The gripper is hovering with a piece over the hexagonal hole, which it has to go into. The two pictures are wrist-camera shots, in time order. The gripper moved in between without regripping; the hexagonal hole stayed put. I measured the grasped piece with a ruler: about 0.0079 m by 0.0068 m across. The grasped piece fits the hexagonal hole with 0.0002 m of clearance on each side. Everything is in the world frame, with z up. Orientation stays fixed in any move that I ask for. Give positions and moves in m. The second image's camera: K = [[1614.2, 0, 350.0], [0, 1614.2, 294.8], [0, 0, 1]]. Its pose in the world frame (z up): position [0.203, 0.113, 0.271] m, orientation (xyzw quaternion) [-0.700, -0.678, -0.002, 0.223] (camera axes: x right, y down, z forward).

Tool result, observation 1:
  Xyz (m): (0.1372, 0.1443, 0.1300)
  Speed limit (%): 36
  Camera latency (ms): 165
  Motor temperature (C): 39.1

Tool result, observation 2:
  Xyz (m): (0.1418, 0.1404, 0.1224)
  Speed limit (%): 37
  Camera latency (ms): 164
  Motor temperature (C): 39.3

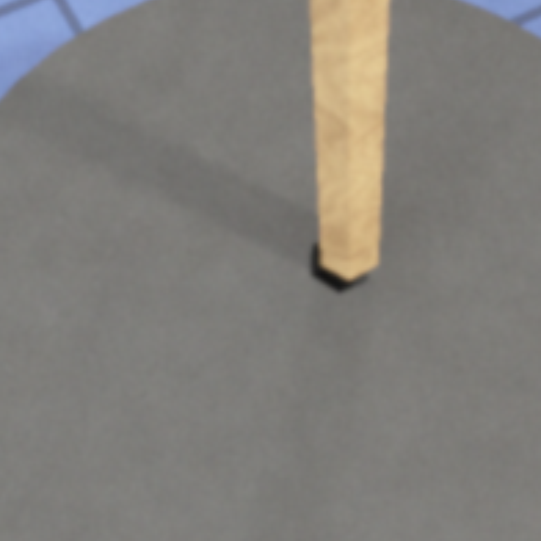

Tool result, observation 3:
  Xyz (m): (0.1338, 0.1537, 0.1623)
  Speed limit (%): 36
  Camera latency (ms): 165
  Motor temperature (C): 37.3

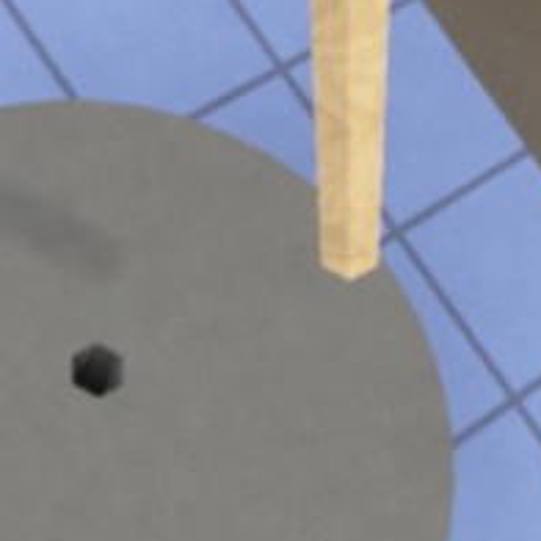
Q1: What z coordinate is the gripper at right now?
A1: 0.1623 m
